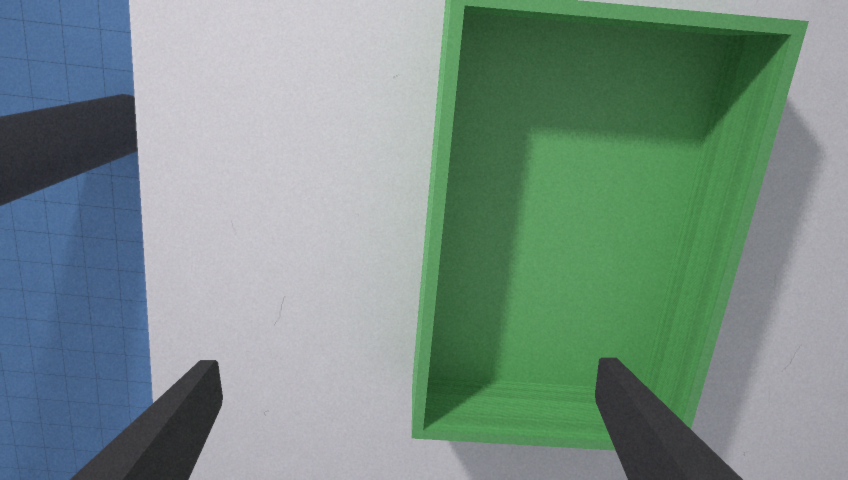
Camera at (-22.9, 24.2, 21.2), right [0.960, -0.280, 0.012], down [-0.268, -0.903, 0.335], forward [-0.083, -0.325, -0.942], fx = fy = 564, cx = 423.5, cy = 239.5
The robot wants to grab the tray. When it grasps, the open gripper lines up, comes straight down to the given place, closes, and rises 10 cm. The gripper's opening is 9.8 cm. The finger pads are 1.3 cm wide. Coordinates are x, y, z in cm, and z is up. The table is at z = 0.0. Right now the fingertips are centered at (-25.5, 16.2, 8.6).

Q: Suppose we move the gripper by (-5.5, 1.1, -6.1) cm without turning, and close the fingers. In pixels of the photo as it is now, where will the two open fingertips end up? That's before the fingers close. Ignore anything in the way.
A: (121, 295) and (391, 294)

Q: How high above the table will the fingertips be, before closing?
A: 2.4 cm

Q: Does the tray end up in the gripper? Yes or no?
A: No

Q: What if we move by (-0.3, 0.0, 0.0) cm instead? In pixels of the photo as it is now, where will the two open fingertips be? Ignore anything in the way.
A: (209, 382) and (584, 380)

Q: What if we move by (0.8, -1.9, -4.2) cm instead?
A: (306, 350) and (594, 348)

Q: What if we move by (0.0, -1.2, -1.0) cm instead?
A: (248, 395) and (594, 392)

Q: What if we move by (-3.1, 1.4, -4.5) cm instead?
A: (162, 290) and (457, 289)
